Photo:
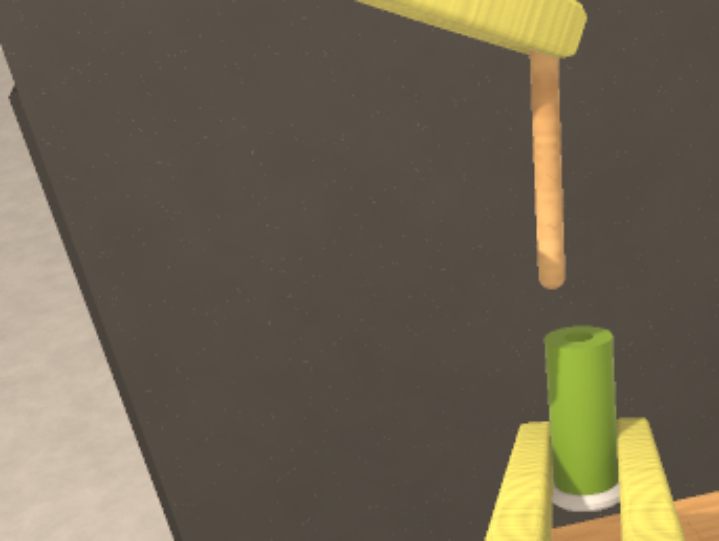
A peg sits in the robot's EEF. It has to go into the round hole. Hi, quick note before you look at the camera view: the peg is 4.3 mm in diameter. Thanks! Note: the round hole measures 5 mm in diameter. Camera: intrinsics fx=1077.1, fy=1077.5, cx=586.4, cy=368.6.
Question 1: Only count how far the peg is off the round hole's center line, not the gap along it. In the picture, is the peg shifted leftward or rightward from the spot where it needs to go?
It's shifted leftward.

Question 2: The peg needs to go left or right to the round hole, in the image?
Right

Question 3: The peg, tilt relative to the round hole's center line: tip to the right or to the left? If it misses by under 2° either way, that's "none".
none

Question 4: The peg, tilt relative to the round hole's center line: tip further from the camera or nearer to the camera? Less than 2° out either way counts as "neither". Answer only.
neither
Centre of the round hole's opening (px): (578, 337)
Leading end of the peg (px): (552, 288)
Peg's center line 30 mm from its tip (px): (545, 100)
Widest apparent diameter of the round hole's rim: 30 px
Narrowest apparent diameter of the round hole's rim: 10 px
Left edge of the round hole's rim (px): (563, 337)
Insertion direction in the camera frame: [0.05, 0.93, 0.35]
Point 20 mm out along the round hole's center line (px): (571, 219)
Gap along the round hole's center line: 9 mm
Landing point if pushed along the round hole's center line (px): (555, 341)
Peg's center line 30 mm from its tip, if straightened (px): (540, 100)
